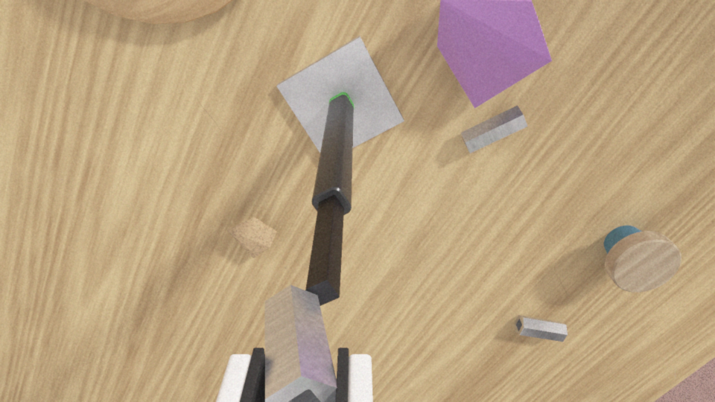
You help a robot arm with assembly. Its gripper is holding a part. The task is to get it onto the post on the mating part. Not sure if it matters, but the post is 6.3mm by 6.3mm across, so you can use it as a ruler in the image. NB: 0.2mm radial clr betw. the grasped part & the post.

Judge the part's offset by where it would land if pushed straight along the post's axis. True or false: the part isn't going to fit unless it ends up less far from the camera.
True

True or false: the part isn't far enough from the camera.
False

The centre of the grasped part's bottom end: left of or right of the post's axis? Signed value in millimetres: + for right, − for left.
-7

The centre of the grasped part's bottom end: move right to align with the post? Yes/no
Yes

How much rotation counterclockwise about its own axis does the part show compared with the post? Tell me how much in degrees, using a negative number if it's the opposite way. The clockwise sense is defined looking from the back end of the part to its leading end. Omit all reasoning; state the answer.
0.4

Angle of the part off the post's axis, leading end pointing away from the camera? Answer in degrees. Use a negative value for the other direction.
13.4

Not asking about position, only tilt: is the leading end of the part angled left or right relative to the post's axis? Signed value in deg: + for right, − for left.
-9.2
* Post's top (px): (322, 293)
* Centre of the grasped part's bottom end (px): (292, 310)
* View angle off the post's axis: 41.5°
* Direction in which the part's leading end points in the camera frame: [-0.20, -0.30, 0.93]
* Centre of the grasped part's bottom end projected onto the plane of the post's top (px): (293, 305)
